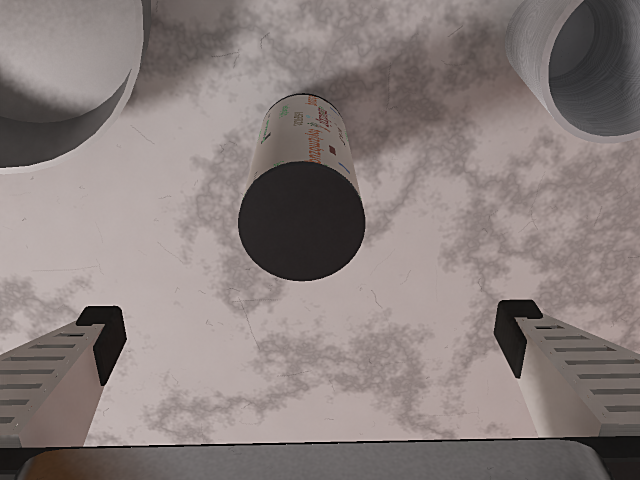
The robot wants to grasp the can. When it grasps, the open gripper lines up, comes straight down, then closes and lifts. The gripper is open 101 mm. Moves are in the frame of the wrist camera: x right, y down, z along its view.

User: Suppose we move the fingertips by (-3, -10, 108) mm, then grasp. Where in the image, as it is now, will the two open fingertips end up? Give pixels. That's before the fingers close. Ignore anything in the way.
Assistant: (197, 266) and (418, 263)

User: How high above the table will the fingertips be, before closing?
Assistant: 119 mm

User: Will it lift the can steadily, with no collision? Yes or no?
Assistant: No

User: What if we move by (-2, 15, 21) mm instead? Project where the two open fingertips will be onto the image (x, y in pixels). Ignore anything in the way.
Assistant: (139, 362) and (467, 357)

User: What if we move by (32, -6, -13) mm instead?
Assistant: (236, 307) and (638, 301)

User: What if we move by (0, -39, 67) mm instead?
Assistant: (183, 198) and (443, 195)

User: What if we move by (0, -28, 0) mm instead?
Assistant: (124, 220) and (495, 216)
